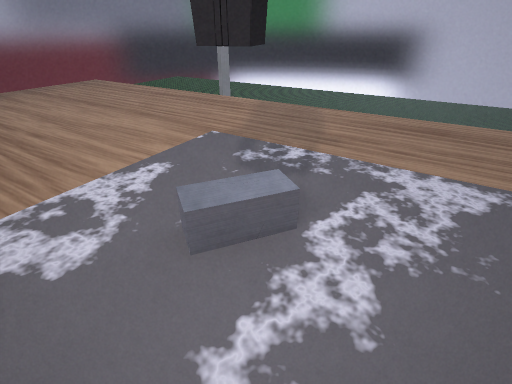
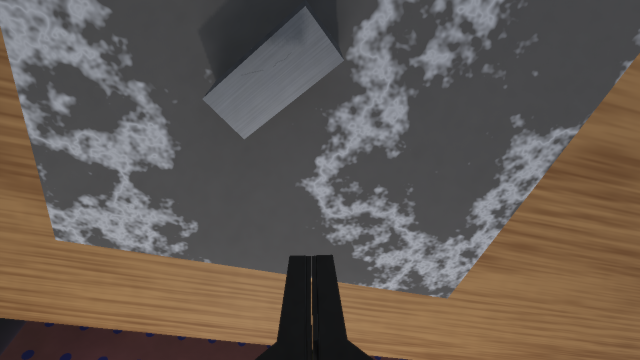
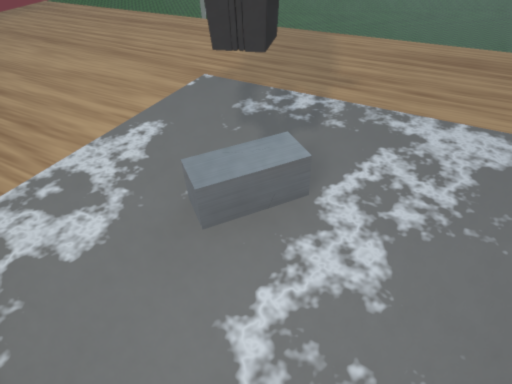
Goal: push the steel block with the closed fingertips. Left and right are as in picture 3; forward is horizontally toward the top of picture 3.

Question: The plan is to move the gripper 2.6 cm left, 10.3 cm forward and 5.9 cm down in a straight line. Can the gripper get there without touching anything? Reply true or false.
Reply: true
